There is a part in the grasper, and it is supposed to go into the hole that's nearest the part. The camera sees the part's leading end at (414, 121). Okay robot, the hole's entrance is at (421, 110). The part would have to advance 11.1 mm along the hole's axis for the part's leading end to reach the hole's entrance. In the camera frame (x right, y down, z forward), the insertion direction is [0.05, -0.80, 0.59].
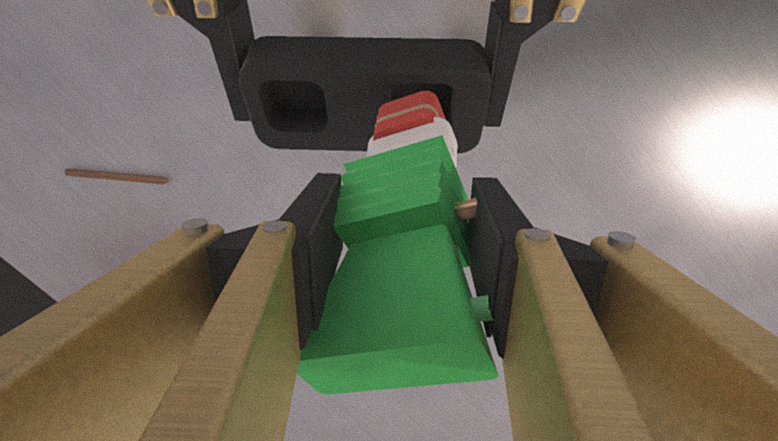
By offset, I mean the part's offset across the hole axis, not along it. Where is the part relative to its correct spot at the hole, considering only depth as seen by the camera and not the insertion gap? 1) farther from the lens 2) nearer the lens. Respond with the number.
2

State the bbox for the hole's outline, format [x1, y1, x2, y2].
[388, 82, 457, 135]

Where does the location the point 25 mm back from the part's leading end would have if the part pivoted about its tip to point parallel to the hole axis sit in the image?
(413, 174)

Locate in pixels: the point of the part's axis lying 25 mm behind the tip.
(410, 166)

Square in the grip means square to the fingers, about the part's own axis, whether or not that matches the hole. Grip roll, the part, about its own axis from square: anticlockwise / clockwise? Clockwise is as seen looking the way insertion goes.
Anticlockwise

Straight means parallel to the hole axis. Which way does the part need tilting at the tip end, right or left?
Left

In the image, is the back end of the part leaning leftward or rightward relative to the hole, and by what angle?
Leftward, 2.6°

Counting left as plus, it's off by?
2.4 mm

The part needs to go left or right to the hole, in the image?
Right

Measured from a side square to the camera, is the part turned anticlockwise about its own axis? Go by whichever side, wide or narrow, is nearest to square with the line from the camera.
Yes

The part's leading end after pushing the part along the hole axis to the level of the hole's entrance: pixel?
(415, 101)

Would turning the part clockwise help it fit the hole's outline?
Yes.

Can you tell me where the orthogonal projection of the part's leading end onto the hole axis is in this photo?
(421, 130)

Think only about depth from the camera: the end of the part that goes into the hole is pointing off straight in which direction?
Away from the camera

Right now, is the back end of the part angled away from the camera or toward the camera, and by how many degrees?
Toward the camera, 7.8 degrees

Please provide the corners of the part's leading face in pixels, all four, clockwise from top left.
(376, 106), (432, 87), (451, 136), (399, 151)
